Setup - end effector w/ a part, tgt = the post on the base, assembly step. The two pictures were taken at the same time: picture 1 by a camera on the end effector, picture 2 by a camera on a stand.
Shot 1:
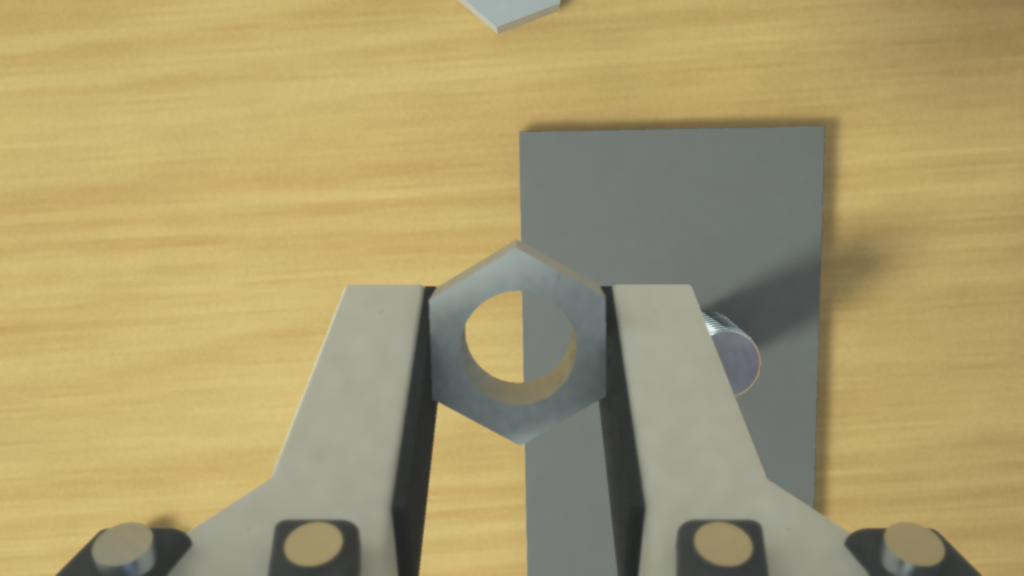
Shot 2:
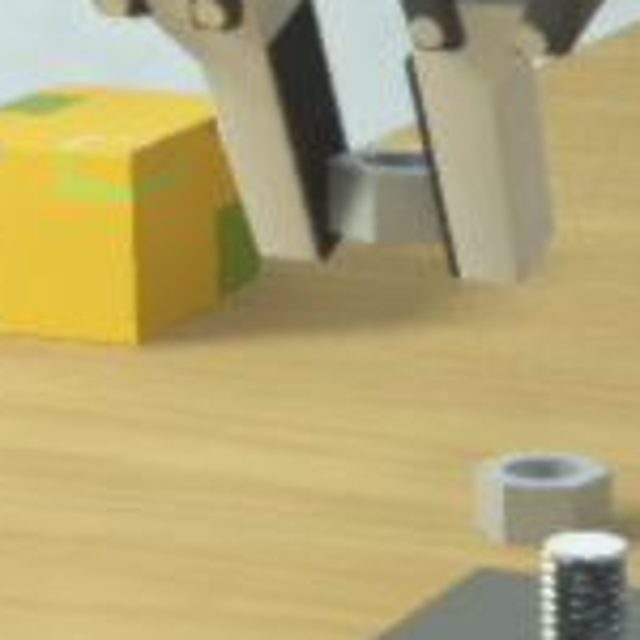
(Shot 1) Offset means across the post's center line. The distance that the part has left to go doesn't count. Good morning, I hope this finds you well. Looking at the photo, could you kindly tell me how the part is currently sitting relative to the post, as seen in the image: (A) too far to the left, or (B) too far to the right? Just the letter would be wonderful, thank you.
A
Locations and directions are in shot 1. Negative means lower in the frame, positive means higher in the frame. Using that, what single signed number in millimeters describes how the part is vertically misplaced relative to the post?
+12.9 mm
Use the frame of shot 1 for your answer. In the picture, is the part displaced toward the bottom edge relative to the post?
No
